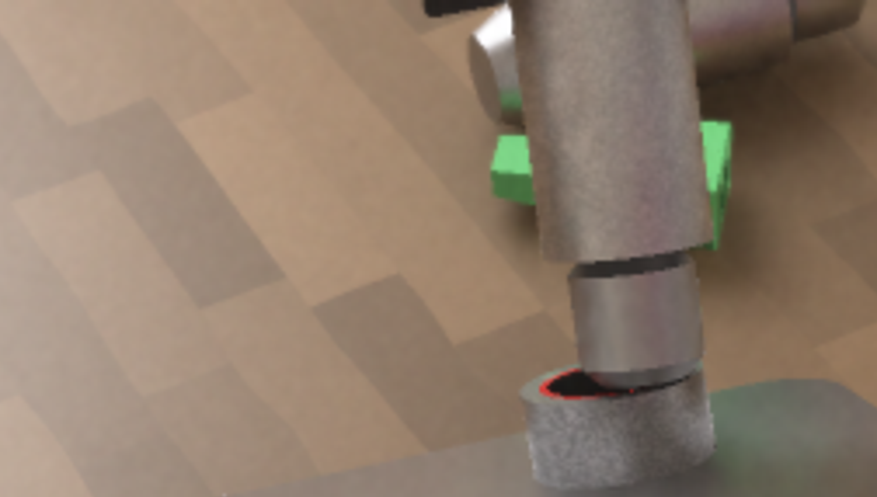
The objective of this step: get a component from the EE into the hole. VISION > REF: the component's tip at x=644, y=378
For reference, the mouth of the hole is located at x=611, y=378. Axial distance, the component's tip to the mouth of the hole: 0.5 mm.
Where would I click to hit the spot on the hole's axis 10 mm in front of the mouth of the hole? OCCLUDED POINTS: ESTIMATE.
x=596, y=288

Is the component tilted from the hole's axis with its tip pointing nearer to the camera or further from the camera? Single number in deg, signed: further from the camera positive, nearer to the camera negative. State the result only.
-5

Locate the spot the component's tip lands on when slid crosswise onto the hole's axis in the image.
x=610, y=373

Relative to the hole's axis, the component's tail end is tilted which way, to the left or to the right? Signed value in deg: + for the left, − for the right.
-2

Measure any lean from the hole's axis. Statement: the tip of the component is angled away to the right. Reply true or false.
false

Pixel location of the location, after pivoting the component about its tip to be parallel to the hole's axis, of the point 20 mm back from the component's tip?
x=615, y=194

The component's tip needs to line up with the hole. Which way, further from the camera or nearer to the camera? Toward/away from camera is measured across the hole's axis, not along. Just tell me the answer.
further

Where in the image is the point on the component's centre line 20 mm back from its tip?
x=621, y=191

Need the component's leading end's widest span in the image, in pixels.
88 px

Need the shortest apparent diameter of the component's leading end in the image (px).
14 px
